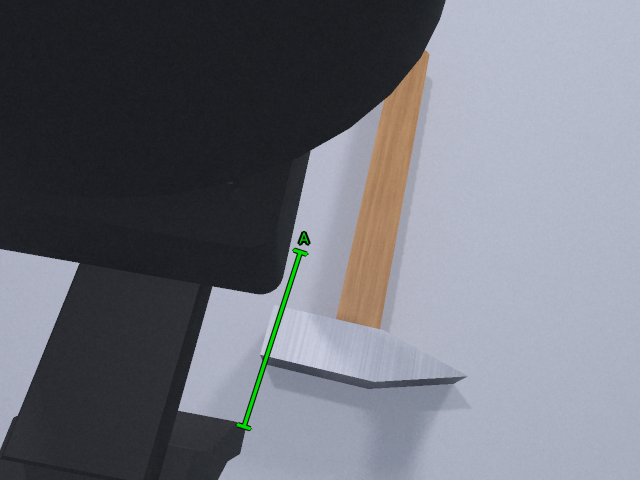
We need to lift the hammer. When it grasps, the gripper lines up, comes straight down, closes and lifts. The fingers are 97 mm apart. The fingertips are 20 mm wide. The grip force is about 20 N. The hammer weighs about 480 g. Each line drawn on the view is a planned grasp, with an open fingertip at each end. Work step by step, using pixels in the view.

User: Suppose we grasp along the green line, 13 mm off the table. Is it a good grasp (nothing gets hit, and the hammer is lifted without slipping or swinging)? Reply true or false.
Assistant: Open fingertips: (243, 426) and (300, 252)
Way in: clear.
The fingers overlap it by 13 mm from their tips.
Width at the pads: 25 mm
Once gripped, the pads press on it head-on.
Weight: about 480 g
Center of mass: (350, 329), 40 mm horizontally from the middle of where it's gripped
The pads can hold that.
Answer: true
